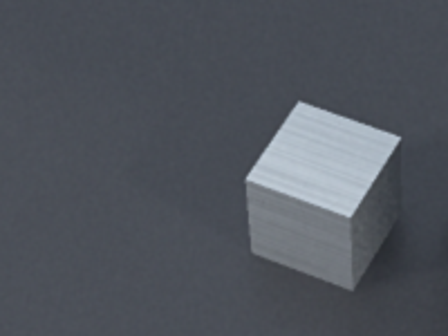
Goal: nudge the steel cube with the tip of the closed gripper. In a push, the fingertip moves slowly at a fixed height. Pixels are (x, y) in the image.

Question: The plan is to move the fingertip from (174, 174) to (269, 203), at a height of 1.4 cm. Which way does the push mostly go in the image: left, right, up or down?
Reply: right

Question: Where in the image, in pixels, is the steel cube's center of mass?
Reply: (325, 195)

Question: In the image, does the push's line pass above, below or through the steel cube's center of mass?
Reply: Below it

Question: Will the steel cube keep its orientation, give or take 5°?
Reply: No.
